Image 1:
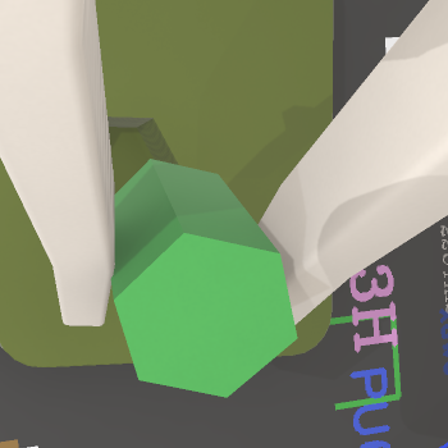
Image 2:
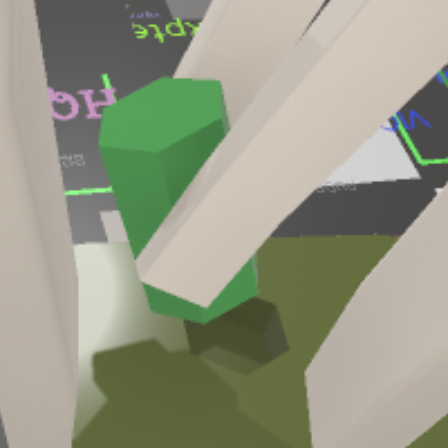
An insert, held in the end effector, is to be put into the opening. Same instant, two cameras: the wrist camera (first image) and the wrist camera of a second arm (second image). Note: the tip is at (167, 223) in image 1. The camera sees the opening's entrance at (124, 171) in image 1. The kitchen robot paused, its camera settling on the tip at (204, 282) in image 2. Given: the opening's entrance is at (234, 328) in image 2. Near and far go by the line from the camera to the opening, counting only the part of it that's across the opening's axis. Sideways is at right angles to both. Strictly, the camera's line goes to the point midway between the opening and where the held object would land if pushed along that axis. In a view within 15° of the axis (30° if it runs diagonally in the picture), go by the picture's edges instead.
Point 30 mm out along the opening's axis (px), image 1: (164, 155)
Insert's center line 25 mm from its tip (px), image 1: (183, 263)
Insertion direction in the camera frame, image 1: [-0.21, -0.04, 0.98]
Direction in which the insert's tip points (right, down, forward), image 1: [0.01, -0.39, 0.92]
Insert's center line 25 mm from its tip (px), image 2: (183, 204)
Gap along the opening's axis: 23.8 mm
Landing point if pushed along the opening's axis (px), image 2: (186, 338)
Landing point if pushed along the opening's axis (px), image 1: (135, 227)
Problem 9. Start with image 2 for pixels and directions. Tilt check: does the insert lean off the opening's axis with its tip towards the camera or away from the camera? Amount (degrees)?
2 degrees towards
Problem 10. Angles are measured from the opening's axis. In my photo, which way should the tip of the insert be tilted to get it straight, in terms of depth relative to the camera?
Away from the camera
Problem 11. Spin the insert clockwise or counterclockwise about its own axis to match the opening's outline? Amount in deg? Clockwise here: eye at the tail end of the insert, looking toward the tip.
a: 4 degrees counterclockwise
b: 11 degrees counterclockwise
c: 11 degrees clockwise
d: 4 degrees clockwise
b
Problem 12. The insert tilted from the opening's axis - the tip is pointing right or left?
Right
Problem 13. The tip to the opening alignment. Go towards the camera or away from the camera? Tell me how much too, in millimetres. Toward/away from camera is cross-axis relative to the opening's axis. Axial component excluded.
9.0 mm away
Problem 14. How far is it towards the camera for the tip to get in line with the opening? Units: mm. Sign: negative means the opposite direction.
-9.0
